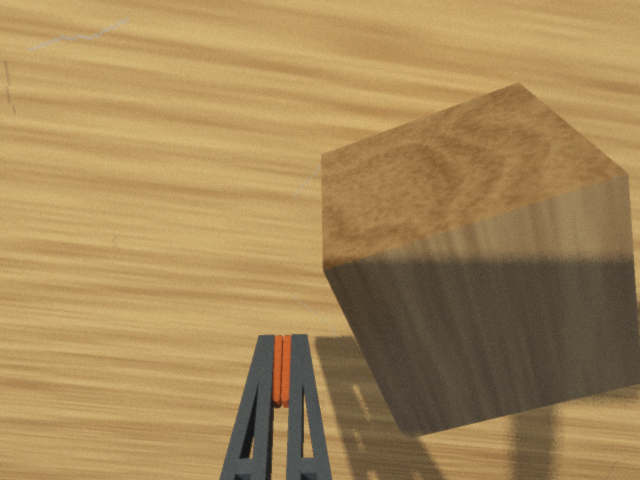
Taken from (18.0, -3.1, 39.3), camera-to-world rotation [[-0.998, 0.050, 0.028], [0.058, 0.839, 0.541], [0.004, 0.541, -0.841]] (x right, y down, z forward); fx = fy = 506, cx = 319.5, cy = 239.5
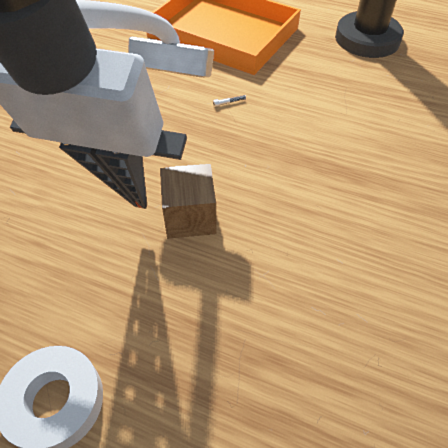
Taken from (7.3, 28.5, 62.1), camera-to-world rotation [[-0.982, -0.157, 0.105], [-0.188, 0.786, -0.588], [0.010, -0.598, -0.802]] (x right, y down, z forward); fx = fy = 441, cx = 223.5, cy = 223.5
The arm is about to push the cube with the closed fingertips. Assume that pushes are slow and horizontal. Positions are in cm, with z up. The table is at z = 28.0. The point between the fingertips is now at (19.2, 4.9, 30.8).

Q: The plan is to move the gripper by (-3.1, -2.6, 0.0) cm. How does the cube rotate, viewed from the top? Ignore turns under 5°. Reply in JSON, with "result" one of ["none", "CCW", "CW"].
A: {"result": "CW"}

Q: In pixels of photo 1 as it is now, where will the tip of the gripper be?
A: (426, 235)

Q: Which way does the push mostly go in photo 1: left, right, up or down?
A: right

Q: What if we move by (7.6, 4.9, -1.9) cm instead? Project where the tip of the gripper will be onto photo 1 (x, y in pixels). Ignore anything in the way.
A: (61, 420)
